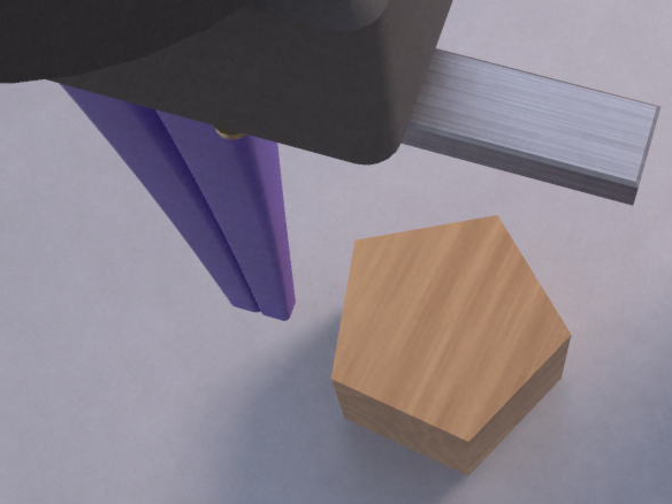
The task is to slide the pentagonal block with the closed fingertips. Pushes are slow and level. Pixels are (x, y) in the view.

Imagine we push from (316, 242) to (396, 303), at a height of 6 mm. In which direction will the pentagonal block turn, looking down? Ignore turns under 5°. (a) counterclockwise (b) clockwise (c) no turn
c
